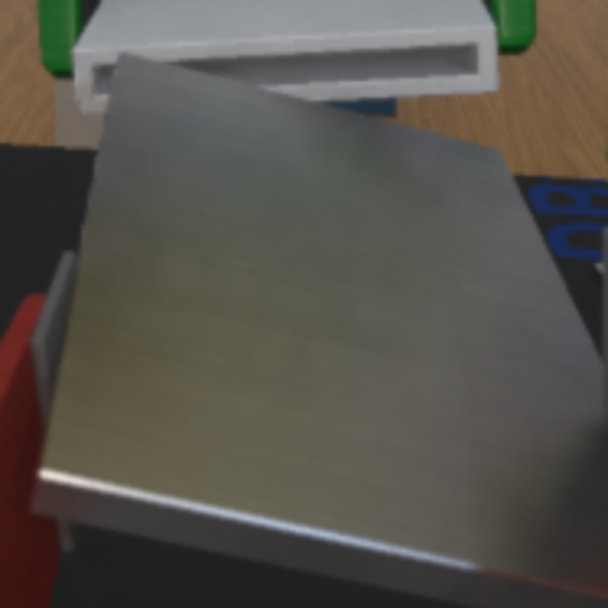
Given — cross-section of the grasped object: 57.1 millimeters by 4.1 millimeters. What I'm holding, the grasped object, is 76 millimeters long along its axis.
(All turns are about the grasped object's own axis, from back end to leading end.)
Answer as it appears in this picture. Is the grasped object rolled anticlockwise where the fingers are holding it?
No
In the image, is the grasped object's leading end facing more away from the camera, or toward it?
Away
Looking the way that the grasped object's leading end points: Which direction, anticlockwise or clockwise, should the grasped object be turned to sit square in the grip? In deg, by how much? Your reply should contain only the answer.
21 degrees anticlockwise
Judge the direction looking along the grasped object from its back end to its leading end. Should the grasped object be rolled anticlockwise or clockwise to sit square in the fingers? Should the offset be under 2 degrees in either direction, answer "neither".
Anticlockwise
